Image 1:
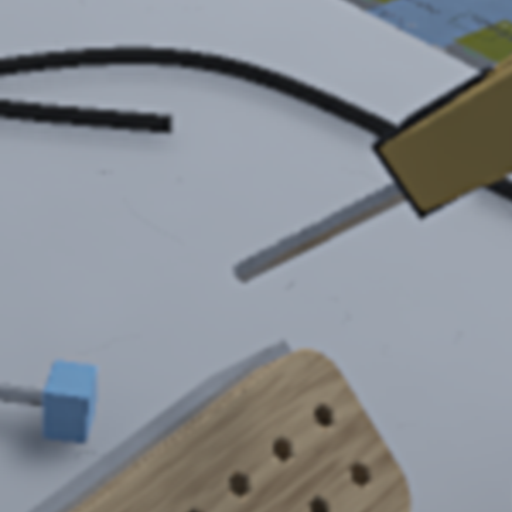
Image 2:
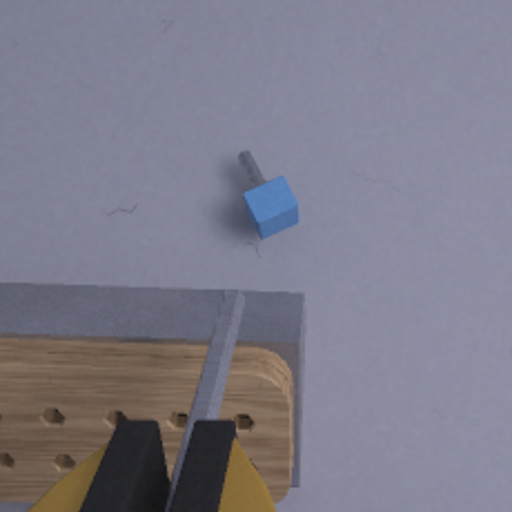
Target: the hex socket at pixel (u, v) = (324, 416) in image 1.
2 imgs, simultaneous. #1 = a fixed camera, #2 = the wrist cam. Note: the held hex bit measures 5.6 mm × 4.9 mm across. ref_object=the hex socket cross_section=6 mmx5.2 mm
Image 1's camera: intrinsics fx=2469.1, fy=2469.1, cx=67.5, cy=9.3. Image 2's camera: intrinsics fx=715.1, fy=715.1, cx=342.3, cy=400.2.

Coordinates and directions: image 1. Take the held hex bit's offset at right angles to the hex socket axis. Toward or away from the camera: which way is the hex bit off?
Toward the camera
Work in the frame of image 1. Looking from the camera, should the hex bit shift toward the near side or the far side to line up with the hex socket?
Far side
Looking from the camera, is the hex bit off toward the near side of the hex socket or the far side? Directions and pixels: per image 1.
Near side
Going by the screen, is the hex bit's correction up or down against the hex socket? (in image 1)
The correction is down on the screen.
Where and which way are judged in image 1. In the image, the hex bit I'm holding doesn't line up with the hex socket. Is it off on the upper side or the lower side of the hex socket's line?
upper
